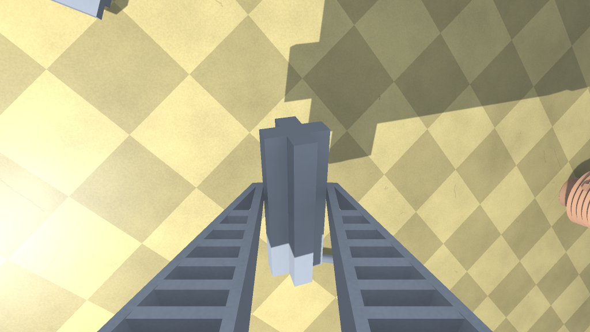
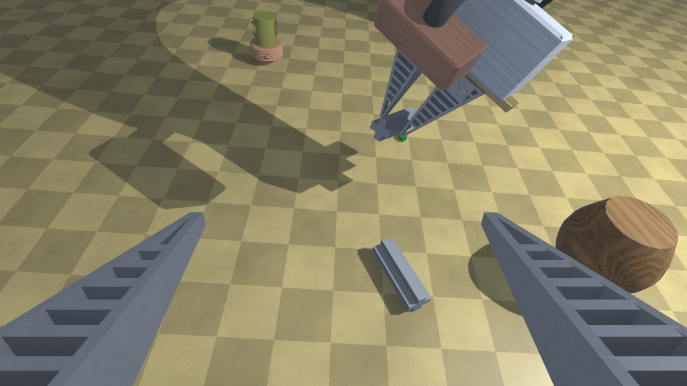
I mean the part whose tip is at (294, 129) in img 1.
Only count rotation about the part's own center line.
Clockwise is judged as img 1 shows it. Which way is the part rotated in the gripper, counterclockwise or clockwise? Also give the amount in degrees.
17.9 degrees counterclockwise
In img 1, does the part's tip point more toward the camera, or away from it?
Toward
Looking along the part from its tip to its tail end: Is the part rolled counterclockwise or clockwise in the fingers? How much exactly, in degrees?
17.9 degrees counterclockwise
